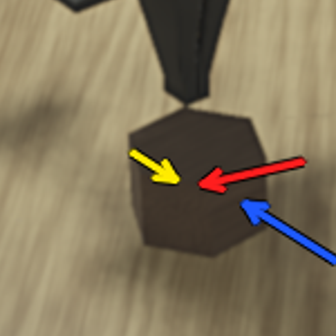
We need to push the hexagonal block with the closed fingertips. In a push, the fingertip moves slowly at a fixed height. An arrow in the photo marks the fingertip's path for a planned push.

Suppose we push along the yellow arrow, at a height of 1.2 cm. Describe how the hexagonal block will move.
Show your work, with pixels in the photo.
The push goes from (133, 152) to (175, 179).
In the photo, it goes mostly right.
The center of mass is at (197, 181). Projected to the push's height, it's at (198, 194).
The push's line passes through the center of mass.
Pushing right, through the center of mass, slides it with almost no turn.
Answer: It slides along with almost no turn.
